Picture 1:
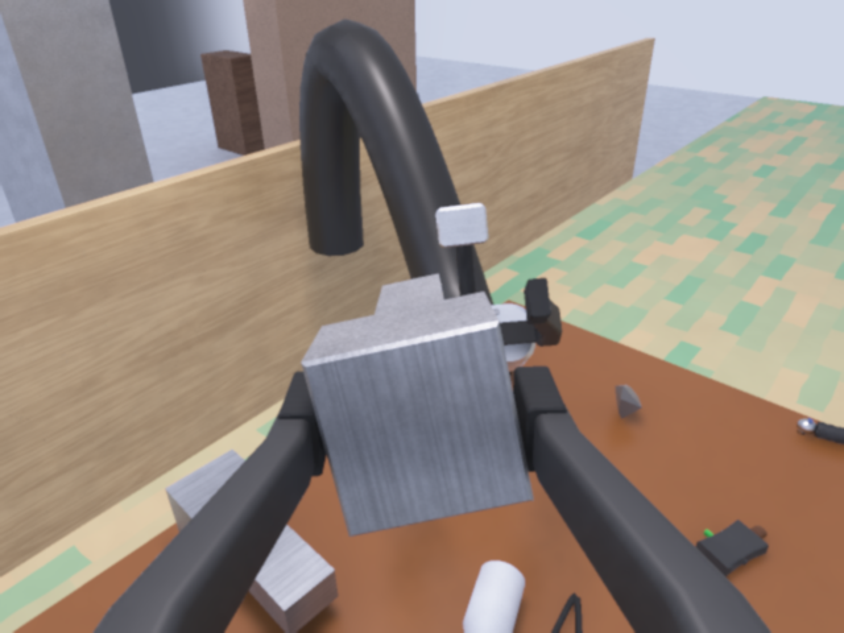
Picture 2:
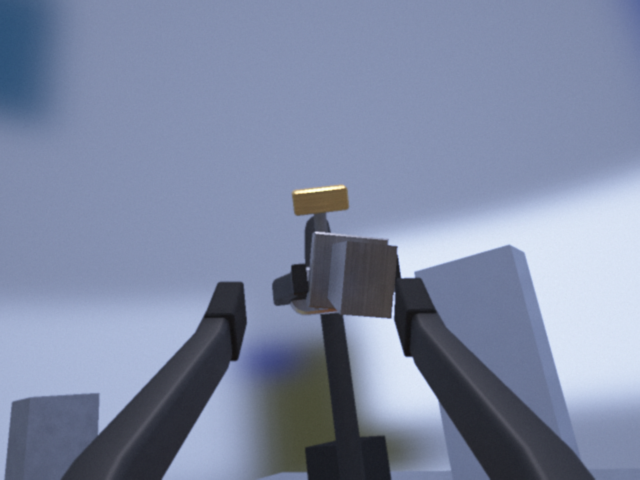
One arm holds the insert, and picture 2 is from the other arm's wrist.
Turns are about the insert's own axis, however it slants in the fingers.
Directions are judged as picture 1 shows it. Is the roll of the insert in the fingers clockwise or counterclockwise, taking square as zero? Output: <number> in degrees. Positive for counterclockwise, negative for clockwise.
11

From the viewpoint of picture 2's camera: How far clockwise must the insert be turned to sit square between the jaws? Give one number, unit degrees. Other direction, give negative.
-11
